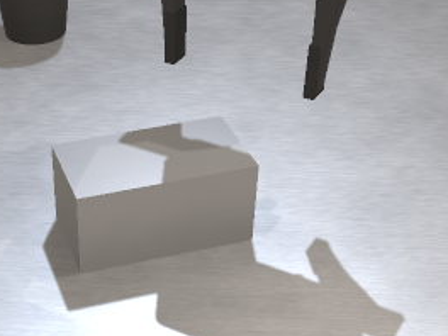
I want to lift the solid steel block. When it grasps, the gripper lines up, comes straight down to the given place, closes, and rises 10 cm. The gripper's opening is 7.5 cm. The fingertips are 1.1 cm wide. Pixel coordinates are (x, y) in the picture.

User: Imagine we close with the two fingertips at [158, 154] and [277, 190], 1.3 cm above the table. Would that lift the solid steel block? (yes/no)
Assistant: no
